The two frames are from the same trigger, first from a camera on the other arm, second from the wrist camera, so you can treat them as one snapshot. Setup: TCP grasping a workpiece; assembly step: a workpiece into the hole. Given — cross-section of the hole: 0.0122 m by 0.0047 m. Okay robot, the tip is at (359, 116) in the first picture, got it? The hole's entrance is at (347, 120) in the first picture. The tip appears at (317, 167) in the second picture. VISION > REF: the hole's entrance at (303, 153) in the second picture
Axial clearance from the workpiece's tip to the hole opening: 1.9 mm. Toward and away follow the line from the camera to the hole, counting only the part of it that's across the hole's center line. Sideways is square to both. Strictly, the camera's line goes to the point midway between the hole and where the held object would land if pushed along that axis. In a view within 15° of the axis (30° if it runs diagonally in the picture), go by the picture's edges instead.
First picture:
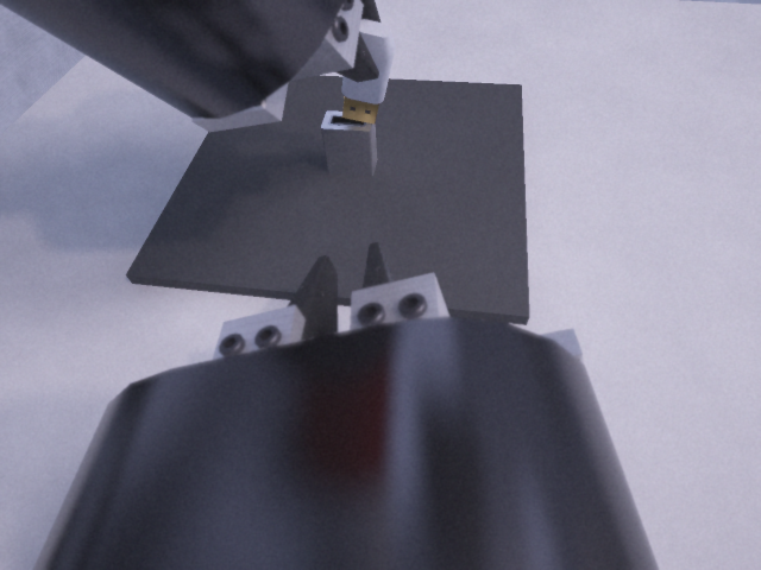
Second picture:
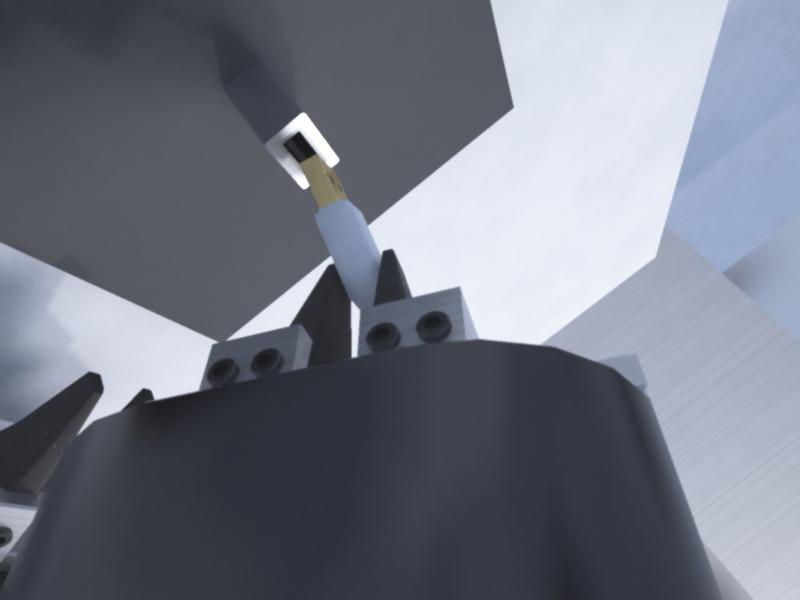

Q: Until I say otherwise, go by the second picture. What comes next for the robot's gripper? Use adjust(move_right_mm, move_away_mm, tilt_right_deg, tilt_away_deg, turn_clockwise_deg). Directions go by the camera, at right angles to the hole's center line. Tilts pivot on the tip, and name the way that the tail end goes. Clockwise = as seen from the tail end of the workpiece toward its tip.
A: adjust(-0.5, -4.3, 13, -14, 2)
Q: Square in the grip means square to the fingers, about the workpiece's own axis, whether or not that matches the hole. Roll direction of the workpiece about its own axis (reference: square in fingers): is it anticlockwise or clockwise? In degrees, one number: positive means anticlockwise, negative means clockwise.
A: -2
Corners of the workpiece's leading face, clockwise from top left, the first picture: (343, 107), (376, 114), (374, 124), (341, 117)
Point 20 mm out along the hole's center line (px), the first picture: (342, 68)
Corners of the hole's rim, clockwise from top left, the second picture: (281, 144), (299, 129), (324, 161), (308, 174)
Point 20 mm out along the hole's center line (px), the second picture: (349, 211)
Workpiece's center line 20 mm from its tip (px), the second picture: (352, 245)
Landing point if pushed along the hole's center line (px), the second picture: (313, 162)
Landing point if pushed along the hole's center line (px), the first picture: (359, 120)
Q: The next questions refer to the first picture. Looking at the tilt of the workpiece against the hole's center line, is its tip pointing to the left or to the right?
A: Left
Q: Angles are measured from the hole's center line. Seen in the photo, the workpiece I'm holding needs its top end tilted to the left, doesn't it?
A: Yes
